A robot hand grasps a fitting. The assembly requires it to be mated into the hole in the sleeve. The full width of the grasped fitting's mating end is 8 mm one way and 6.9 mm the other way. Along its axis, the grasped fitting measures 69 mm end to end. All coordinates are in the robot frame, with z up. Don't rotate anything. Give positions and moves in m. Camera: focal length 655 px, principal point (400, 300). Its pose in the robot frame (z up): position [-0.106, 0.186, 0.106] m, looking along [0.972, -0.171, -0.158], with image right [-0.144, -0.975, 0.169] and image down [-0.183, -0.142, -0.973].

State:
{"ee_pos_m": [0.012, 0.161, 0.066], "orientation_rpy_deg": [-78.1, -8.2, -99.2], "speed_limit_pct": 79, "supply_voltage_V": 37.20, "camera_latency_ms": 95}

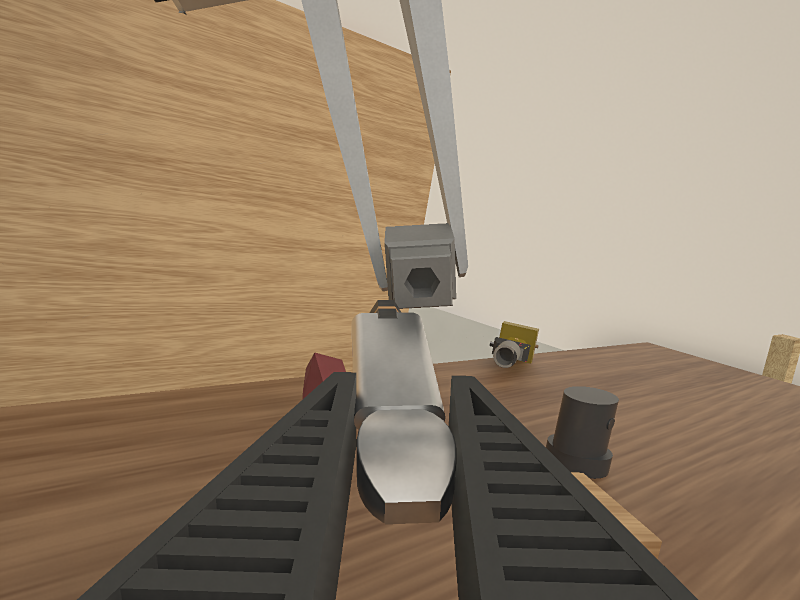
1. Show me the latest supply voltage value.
37.20 V
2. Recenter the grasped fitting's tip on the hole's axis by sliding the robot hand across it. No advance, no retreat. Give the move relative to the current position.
[-0.003, -0.007, 0.009]
